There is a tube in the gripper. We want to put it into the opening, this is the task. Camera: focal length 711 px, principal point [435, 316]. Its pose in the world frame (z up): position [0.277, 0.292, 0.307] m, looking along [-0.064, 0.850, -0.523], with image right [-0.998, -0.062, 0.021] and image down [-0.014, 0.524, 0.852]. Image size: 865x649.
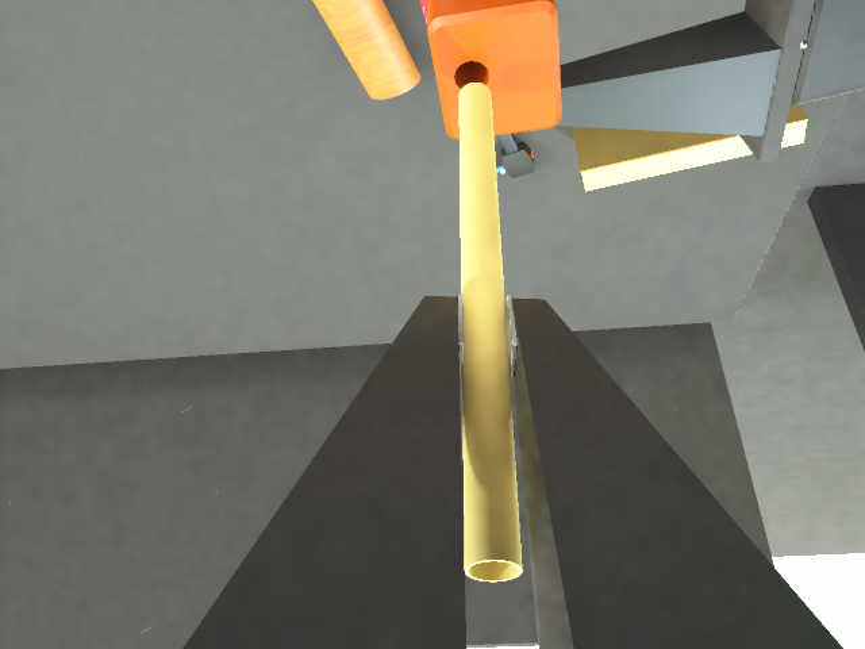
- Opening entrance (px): [471, 77]
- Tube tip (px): [475, 96]
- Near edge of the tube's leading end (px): [474, 82]
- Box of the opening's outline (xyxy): [454, 61, 489, 92]
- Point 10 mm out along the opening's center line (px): [472, 101]
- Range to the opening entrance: 17.4 cm
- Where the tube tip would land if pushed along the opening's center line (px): [474, 82]
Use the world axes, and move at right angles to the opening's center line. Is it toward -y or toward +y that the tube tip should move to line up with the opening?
-y
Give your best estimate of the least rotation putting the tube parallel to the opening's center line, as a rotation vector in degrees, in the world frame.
[0, 0, 0]
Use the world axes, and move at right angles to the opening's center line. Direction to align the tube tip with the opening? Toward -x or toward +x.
+x
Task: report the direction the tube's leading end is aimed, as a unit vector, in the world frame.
[-0.05, 0.15, -0.99]
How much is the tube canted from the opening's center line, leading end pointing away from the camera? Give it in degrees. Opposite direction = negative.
0
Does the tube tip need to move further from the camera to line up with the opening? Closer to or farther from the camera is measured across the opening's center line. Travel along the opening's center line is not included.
No
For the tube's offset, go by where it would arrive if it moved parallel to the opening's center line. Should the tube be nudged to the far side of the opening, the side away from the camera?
No
